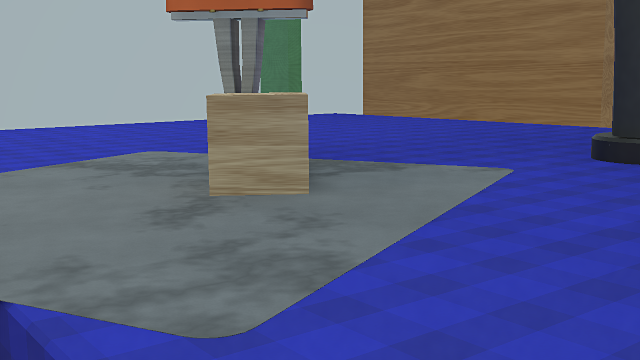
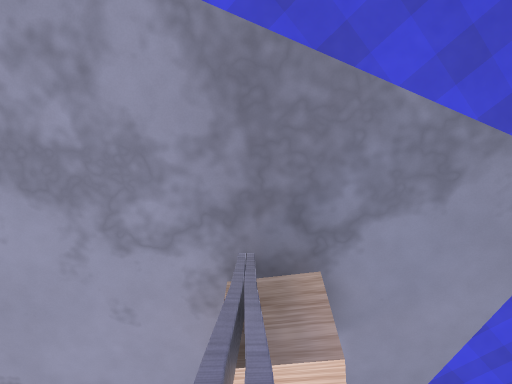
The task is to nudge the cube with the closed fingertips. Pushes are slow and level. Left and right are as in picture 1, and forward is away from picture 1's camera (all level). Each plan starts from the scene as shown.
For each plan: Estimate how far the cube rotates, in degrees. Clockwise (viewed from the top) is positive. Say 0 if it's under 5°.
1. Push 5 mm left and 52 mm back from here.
-39
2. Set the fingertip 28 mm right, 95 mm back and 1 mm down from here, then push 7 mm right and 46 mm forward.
-26
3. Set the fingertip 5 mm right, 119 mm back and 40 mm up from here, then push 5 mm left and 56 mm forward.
22
